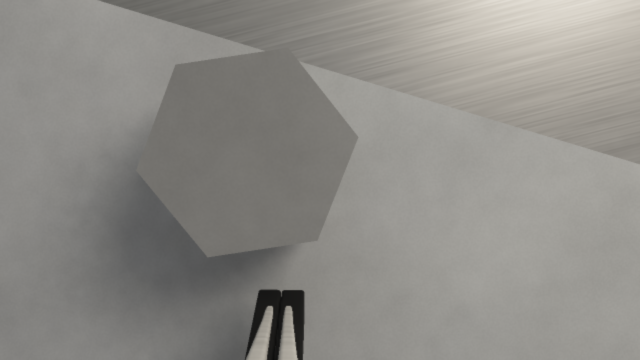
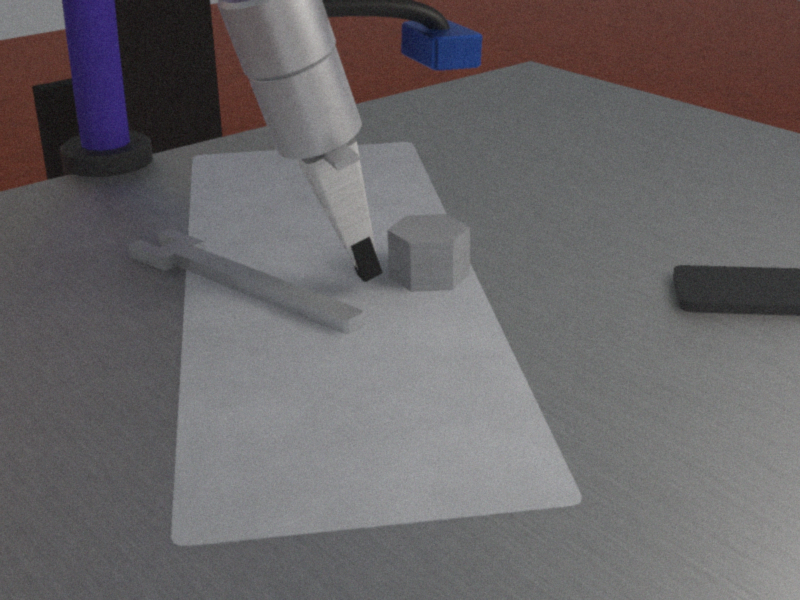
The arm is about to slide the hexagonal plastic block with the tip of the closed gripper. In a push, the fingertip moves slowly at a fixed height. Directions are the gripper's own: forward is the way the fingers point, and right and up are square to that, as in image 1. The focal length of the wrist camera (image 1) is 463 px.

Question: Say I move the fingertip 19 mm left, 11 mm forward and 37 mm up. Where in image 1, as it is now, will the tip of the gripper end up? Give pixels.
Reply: (226, 197)

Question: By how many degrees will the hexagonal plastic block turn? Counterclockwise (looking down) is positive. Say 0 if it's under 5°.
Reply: -20
